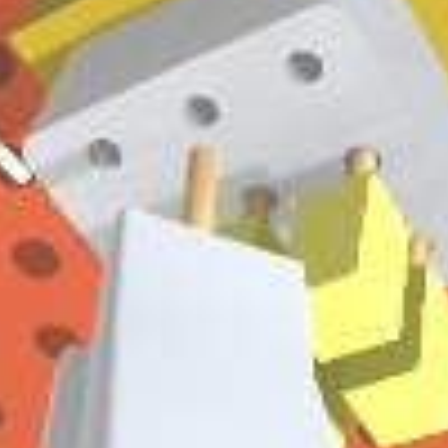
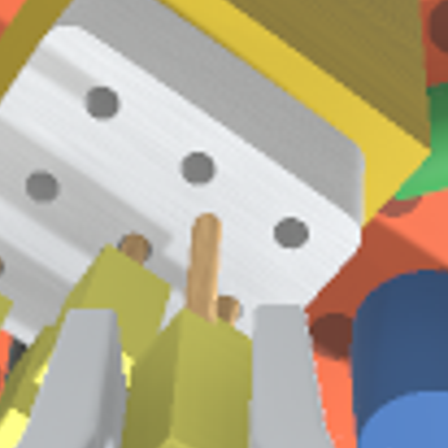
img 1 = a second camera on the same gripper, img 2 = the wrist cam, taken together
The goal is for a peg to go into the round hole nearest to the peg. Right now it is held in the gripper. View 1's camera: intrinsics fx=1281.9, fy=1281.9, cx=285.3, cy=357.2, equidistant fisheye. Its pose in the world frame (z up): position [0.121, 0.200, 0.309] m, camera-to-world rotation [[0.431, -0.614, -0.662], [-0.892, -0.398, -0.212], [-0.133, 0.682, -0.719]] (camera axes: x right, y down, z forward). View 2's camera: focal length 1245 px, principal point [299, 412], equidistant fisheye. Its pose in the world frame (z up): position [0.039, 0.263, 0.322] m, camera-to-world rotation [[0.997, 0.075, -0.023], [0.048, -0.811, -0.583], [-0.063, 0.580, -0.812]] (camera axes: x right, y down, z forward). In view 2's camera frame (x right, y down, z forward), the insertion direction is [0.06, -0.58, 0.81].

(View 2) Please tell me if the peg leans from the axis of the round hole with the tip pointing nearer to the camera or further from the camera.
Nearer
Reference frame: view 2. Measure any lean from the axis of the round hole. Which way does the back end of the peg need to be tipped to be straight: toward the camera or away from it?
The back end needs to be tipped toward the camera.
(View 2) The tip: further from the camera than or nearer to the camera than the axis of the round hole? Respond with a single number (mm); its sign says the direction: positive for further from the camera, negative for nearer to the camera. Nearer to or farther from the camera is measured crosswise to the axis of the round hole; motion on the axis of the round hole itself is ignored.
+1.1
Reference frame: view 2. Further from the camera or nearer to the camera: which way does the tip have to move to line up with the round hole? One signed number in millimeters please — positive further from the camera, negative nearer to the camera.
-1.1
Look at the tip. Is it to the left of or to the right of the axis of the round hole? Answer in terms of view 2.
Right
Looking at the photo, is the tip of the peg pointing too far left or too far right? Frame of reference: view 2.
It's pointing too far left.
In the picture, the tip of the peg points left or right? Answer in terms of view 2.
left
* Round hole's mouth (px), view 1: [200, 111]
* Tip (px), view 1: [203, 157]
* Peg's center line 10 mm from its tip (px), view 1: [199, 200]
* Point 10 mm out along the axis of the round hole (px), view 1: [186, 150]
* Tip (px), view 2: [207, 225]
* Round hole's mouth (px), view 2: [198, 168]
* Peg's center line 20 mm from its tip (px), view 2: [199, 314]
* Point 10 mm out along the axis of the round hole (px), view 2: [188, 197]
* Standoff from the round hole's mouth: 14.3 mm
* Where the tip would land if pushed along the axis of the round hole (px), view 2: [219, 182]
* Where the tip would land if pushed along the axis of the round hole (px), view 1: [221, 101]
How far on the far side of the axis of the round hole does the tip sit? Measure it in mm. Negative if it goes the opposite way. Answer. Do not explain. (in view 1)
-2.9
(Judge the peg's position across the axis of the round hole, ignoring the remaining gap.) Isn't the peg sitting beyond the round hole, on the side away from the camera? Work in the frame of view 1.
No
